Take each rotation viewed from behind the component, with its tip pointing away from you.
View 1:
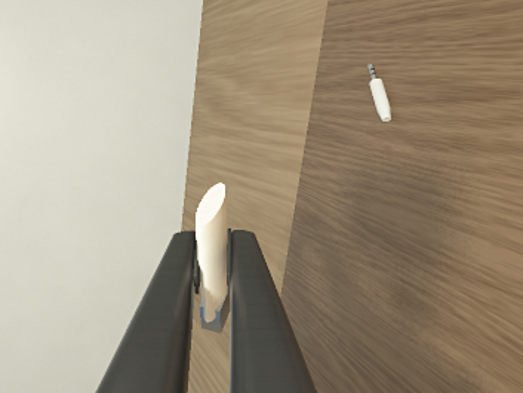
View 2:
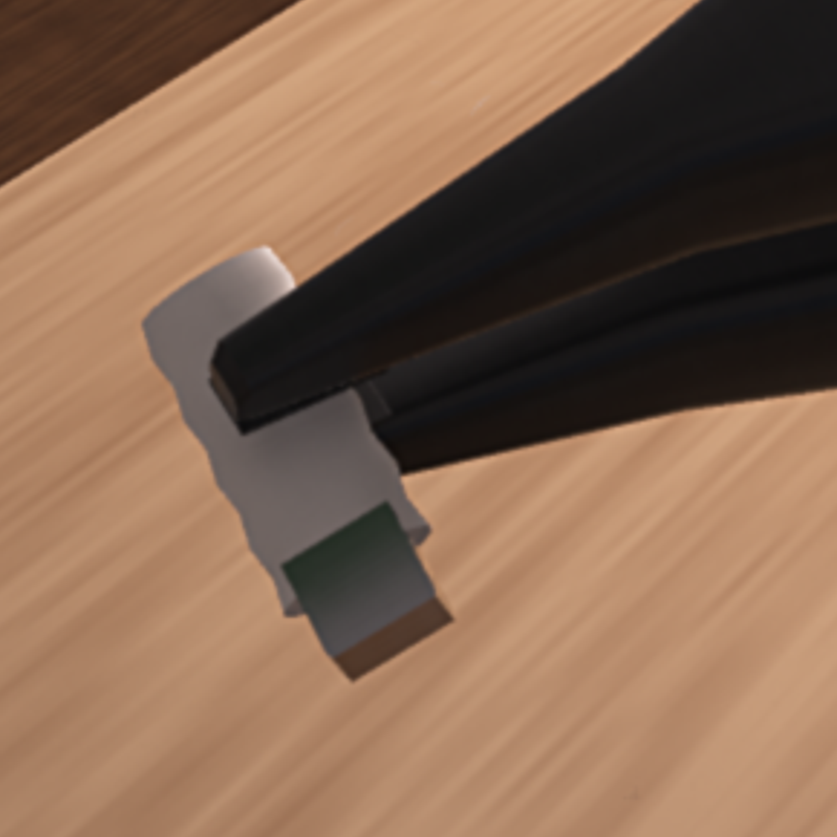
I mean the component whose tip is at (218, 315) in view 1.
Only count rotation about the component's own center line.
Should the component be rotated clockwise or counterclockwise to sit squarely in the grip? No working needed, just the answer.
counterclockwise
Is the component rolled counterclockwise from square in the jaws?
no
